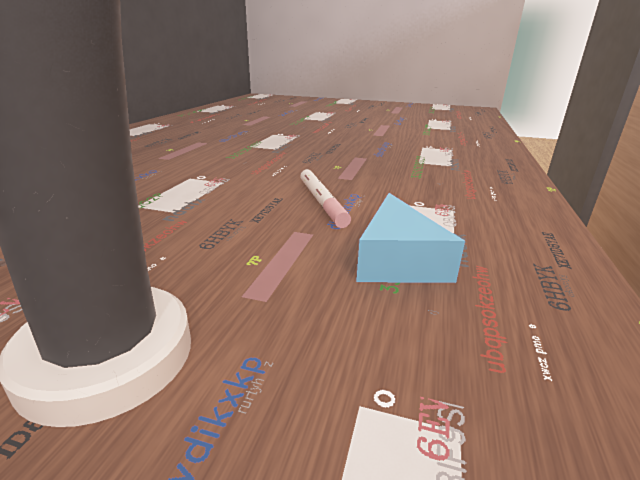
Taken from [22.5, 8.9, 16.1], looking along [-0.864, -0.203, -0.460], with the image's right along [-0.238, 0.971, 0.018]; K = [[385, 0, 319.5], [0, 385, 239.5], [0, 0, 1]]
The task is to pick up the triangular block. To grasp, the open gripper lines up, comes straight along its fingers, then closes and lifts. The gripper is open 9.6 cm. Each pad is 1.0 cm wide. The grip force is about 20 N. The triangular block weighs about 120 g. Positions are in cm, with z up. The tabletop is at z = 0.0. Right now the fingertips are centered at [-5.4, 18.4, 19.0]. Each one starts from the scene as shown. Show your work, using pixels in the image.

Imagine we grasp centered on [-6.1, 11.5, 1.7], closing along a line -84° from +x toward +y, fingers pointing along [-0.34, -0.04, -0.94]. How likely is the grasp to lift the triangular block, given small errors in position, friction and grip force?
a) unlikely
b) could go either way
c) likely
Open fingertips: [372, 240] and [495, 249]
Their height above the table: 1.7 cm
Way in: a finger hits the triangular block at [374, 225].
Answer: a

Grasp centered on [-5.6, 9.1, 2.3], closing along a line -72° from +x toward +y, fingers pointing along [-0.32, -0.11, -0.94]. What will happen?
Open fingertips: [343, 238] and [461, 236]
Their height above the table: 2.3 cm
Way in: clear.
The fingers overlap it by 1.5 cm from their tips.
Width at the pads: 6.0 cm
Once gripped, the pads press on it about 25° from head-on.
Weight: about 120 g
Center of mass: [400, 241]
The pads can hold that.
Answer: It's held firmly, and lifts cleanly.

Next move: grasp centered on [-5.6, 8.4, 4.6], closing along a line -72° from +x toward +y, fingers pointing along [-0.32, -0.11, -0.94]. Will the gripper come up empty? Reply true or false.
Open fingertips: [335, 210] and [457, 208]
Their height above the table: 4.6 cm
Way in: clear.
Between the pads: nothing. They close 0.9 cm short of it.
Answer: true

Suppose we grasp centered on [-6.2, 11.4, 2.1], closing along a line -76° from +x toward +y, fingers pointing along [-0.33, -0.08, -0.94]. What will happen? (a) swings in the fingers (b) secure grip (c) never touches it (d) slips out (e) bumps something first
Open fingertips: [372, 239] and [492, 241]
Their height above the table: 2.1 cm
Way in: a finger hits the triangular block at [375, 228].
Answer: e

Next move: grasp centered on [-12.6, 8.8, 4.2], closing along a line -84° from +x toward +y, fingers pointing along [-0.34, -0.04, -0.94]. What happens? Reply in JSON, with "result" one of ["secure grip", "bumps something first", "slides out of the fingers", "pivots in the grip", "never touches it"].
Open fingertips: [354, 182] and [458, 189]
Their height above the table: 4.2 cm
Way in: clear.
Between the pads: nothing. They close 1.3 cm to the side of it.
Answer: {"result": "never touches it"}
